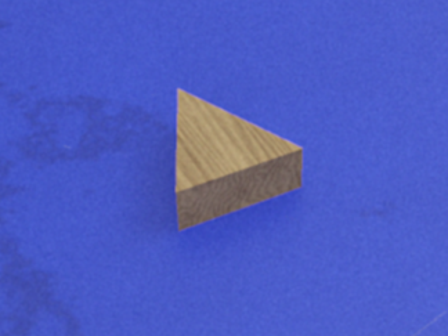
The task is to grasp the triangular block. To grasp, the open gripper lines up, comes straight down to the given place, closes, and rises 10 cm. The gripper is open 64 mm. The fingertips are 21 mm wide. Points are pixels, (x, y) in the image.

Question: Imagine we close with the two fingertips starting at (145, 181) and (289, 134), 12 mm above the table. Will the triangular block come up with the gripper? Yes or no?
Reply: Yes
